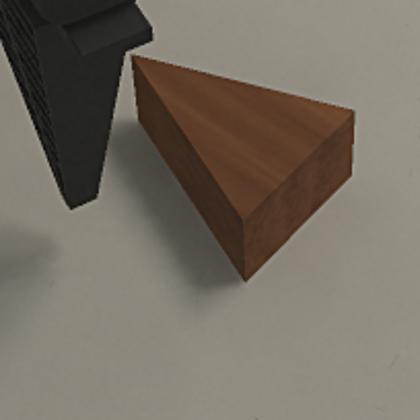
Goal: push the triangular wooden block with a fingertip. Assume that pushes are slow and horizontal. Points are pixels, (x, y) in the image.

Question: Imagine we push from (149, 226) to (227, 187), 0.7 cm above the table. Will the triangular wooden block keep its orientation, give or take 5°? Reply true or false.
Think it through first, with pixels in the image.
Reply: In the image, it goes mostly right.
The center of mass is at (243, 159). Projected to the push's height, it's at (243, 178).
The push's line passes through the center of mass.
Pushing right, through the center of mass, slides it with almost no turn.
Answer: true
